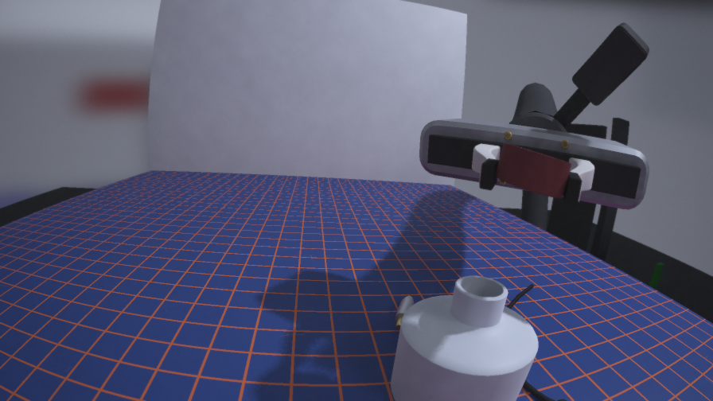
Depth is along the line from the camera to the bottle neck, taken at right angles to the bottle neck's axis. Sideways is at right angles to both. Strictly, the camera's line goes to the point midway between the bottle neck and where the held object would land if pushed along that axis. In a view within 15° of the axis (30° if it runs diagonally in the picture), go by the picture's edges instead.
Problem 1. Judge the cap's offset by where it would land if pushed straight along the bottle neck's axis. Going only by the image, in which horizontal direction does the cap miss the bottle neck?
Rightward
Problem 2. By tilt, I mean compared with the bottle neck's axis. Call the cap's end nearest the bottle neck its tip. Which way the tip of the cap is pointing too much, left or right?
It points too much to the left.
